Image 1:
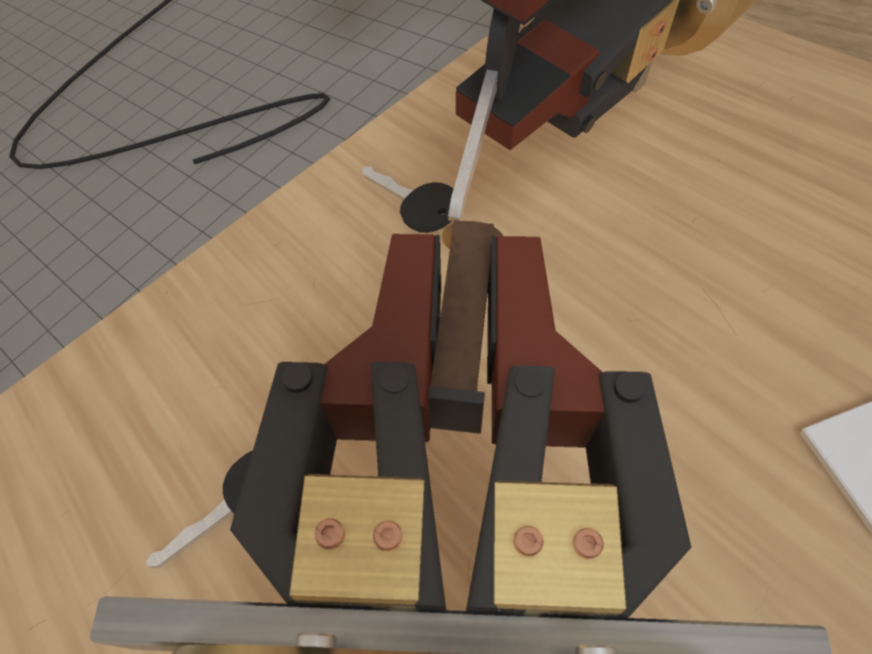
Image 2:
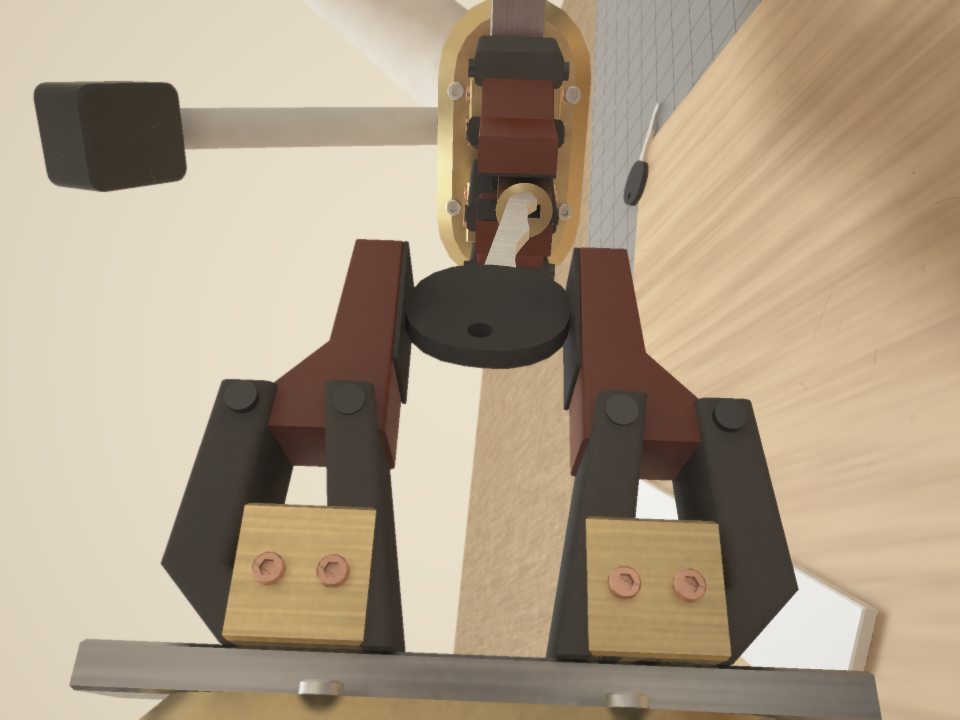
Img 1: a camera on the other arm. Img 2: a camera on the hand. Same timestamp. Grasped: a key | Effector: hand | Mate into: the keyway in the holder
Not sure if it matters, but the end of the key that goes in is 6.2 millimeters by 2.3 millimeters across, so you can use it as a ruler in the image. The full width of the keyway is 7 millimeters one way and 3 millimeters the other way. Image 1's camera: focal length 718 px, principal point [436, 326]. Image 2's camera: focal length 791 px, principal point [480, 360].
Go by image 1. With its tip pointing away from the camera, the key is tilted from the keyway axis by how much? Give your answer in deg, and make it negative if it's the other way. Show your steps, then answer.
Tip at [454, 219]
30 mm back along its center line: [488, 93]
If it were straight, that would be at [469, 105]
The difference has a component of 16.7 px toward the camera
At about 3.53 px/mm, that's 16.7 / 3.53 = 4.7 mm
Its tail end leans asin(4.7 / 30) = 9° that way, so its tip points away from the camera
Final answer: 9
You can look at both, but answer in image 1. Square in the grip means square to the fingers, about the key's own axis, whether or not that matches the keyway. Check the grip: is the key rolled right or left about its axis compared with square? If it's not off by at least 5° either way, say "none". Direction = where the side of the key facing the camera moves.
none
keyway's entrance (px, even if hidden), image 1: [473, 239]
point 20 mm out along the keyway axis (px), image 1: [483, 159]
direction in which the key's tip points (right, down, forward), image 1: [-0.25, 0.92, -0.31]
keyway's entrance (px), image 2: [524, 210]
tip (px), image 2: [526, 197]
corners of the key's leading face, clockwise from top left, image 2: [522, 192], [531, 192], [530, 203], [521, 202]
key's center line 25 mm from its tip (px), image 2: [508, 252]
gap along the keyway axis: 4.4 mm
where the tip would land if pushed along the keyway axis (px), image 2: [525, 191]
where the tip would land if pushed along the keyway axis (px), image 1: [451, 238]
